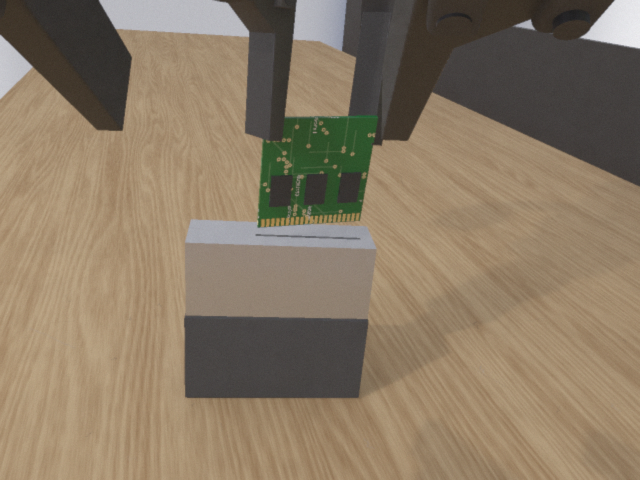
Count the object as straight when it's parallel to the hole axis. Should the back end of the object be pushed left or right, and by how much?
Left, 2°

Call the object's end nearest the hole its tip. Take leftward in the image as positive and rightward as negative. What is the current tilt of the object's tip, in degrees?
2°

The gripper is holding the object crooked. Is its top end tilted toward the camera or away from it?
toward

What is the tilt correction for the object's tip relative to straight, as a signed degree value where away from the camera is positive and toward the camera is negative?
-10°

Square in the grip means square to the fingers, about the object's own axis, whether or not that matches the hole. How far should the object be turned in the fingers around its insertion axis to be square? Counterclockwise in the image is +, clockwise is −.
16°

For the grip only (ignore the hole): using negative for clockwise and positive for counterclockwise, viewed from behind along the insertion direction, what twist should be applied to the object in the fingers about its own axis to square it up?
16°

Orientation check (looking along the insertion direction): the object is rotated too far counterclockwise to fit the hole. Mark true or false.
True

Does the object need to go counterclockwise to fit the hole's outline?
No

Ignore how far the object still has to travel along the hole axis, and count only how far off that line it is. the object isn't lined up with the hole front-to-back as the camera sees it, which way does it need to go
back, away from the camera

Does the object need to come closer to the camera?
No.

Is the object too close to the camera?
Yes.
